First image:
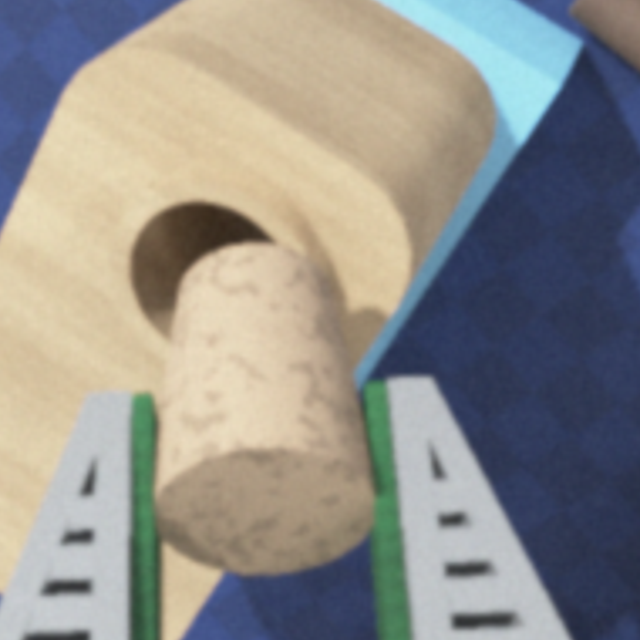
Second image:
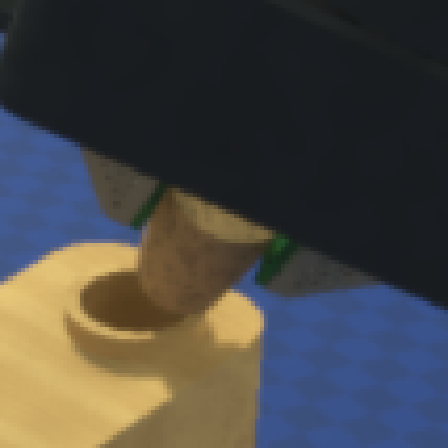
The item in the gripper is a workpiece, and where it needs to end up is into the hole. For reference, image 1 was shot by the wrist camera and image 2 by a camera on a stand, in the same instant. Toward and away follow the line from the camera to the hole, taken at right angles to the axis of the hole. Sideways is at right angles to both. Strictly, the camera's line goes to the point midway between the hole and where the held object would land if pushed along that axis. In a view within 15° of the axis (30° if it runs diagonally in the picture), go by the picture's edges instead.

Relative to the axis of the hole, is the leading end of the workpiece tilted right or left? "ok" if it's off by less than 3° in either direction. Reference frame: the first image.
Left
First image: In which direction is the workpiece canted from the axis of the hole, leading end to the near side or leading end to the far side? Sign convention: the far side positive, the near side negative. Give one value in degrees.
-6
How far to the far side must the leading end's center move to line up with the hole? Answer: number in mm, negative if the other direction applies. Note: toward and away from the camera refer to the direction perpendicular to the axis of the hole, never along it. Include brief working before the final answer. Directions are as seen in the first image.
The first image: leading end at (254, 297), hole at (210, 283)
The second image: leading end at (180, 272), hole at (135, 300)
Let g be the gap along the axis, d the offset away from the first image's camera, and s the offset to the right in the first image
s ≈ 4.2 mm
In the first image it looks -1.8 mm out along the axis: 0.55 g + 0.83 d - 0.02 s = -1.8
In the second image it looks 4.5 mm out along the axis: 0.84 g - 0.37 d - 0.4 s = 4.5
Solving: g = 5.0 mm, d = -5.4 mm
Answer: 5.4
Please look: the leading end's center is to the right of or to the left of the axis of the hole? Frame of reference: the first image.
Right
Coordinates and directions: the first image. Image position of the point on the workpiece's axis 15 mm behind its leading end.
(260, 421)
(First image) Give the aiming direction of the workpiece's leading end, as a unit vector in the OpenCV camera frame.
[-0.03, -0.71, 0.70]
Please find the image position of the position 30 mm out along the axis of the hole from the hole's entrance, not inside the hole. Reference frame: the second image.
(141, 132)
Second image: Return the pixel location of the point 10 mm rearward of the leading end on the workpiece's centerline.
(200, 239)
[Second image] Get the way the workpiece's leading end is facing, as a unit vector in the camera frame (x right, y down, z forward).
[-0.20, 0.49, 0.85]
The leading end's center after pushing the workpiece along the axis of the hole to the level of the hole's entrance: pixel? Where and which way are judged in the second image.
(179, 299)
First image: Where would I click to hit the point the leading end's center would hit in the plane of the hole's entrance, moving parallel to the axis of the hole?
(271, 275)
